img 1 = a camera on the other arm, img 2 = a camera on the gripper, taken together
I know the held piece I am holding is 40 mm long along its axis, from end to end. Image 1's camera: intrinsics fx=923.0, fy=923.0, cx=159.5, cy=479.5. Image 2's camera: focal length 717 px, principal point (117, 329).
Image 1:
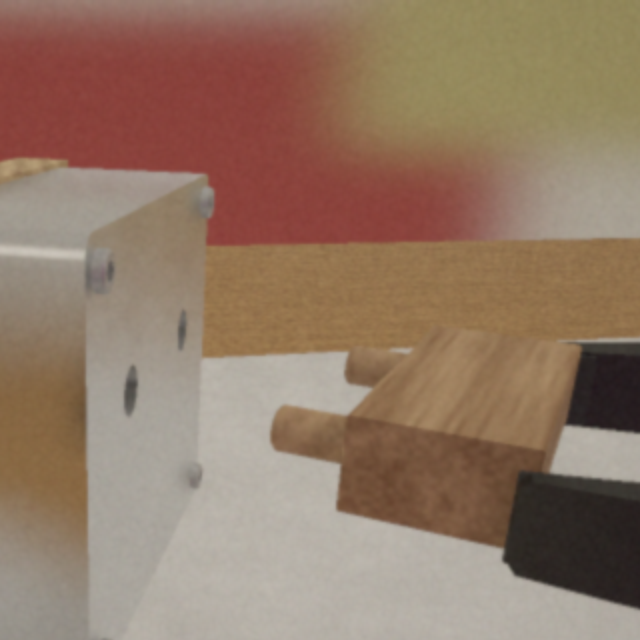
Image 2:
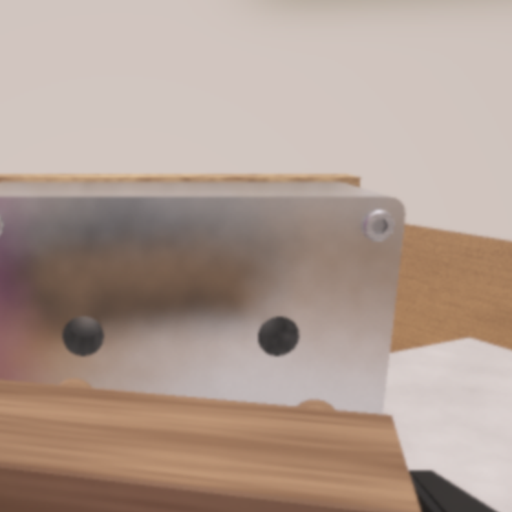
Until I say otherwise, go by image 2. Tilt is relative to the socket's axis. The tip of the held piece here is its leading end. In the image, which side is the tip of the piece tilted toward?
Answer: Right
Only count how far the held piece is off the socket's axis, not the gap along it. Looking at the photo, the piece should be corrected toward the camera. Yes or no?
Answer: Yes
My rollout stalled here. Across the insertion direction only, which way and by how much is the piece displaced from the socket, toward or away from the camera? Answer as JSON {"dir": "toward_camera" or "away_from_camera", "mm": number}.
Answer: {"dir": "away_from_camera", "mm": 3.4}
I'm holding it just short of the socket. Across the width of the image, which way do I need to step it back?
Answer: To the right.
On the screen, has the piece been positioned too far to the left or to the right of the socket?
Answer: It has been positioned too far to the left.
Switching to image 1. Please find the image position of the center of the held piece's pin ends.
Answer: (316, 392)
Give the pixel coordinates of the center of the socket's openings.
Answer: (159, 357)
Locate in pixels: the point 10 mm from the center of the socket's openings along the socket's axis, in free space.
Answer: (212, 362)
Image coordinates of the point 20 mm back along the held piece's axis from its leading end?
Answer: (430, 412)
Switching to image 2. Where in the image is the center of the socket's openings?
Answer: (180, 336)
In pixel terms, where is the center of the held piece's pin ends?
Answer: (191, 407)
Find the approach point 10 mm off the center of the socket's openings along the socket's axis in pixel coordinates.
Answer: (185, 351)
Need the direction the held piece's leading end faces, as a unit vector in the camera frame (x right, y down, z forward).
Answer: [0.24, -0.28, 0.93]
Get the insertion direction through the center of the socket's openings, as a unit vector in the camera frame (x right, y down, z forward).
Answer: [0.00, -0.29, 0.96]
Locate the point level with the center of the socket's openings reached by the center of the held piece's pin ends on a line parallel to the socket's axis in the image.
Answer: (177, 353)
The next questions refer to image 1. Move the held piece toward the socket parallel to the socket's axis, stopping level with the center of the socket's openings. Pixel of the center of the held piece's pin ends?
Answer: (158, 378)
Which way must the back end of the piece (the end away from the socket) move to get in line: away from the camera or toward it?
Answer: Away from the camera
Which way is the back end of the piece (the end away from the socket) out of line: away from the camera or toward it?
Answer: Toward it
